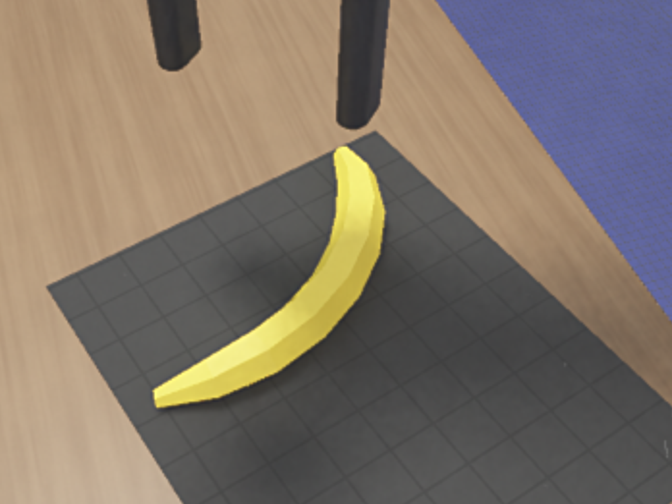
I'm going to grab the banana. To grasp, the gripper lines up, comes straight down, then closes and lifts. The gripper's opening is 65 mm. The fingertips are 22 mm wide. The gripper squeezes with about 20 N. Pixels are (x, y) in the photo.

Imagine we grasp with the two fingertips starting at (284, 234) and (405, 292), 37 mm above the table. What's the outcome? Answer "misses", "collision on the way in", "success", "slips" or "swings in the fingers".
misses
